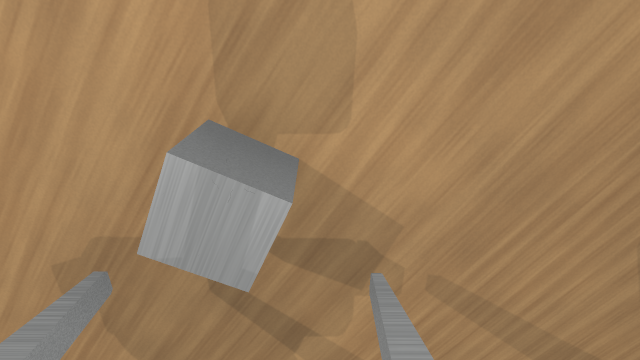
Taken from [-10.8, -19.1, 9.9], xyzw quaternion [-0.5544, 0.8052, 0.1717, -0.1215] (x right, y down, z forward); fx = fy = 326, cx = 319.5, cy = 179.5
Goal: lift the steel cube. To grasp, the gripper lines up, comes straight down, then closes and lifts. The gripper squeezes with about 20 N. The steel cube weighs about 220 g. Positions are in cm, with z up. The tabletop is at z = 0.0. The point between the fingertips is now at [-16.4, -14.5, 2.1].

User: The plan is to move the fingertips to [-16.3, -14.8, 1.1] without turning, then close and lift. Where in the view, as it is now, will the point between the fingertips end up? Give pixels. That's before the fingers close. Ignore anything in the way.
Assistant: [253, 254]

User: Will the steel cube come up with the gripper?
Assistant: No
